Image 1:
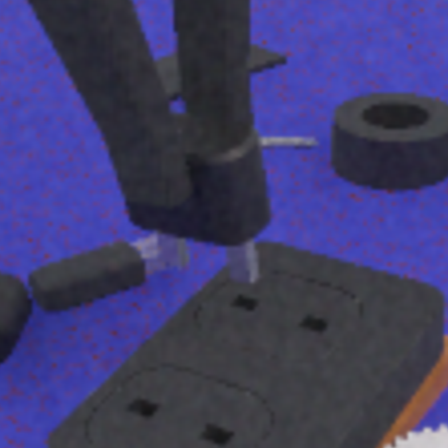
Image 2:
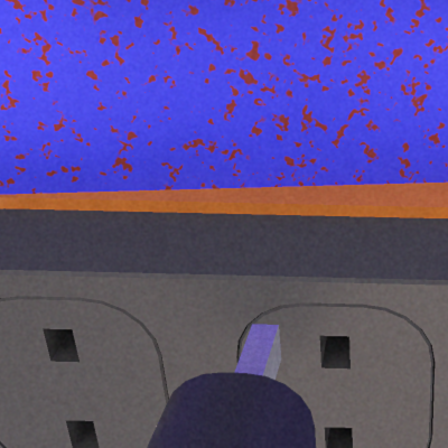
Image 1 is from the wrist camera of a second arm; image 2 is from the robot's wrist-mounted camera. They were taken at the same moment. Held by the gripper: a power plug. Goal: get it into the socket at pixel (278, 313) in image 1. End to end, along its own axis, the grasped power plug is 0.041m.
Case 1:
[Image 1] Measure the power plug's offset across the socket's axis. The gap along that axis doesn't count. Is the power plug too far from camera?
Yes

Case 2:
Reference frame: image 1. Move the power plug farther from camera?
No

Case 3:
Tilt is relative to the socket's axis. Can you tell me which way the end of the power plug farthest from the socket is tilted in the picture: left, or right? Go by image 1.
Left

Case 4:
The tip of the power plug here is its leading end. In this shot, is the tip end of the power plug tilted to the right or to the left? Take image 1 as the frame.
It's tilted to the right.

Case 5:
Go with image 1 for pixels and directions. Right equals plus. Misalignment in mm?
-17.2 mm

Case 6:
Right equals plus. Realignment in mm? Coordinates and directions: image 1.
17.2 mm

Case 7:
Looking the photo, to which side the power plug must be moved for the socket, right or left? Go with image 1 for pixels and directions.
Right
